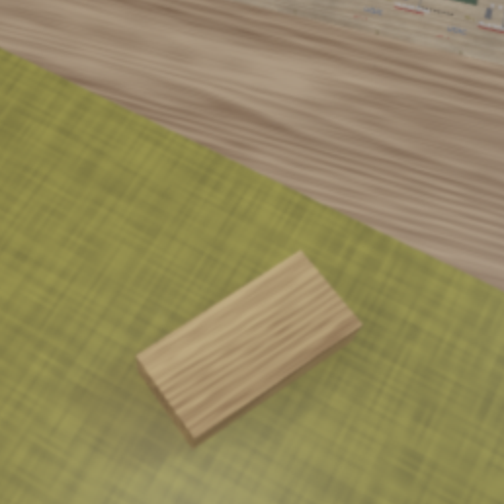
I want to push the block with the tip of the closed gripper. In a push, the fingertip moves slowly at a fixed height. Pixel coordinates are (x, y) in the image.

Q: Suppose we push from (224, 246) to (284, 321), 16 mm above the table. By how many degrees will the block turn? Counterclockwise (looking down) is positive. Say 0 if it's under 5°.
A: -36
